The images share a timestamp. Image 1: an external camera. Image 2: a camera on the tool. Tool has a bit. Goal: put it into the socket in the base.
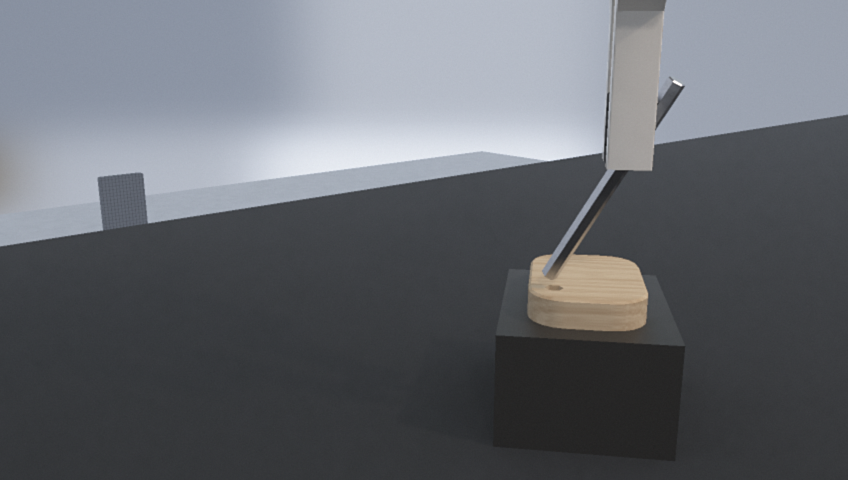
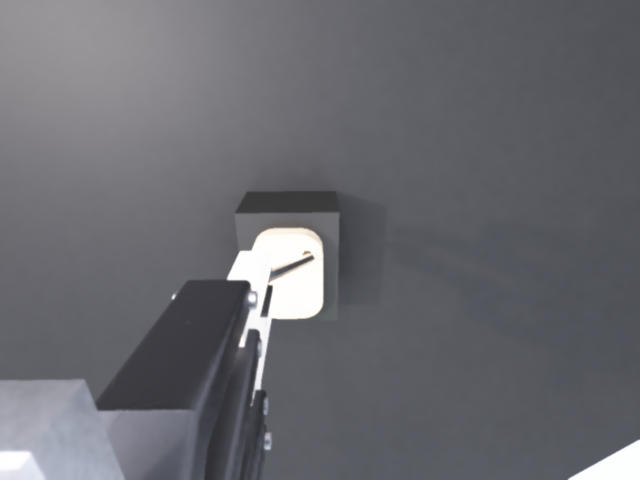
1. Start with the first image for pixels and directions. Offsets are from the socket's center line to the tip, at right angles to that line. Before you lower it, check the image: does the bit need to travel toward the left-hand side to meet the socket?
No
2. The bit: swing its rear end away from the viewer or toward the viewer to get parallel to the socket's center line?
Away
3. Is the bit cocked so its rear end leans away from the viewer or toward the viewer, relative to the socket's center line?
Toward
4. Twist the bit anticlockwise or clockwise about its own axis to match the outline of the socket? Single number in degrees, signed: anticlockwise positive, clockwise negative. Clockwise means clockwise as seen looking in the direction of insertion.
0
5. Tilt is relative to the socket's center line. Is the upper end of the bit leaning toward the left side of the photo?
No
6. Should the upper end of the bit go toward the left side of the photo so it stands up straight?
Yes
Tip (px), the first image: (548, 275)
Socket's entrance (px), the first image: (554, 287)
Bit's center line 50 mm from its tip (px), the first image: (632, 148)
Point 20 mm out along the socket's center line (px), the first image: (556, 227)
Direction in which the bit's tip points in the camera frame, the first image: [-0.40, 0.76, 0.52]
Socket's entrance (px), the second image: (307, 254)
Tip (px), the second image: (310, 258)
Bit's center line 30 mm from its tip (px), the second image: (279, 271)
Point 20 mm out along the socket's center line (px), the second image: (306, 274)
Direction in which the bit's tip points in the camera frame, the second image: [0.44, -0.15, 0.88]
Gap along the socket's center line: 4.2 mm
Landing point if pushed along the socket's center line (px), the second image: (310, 254)
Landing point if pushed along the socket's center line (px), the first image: (548, 287)
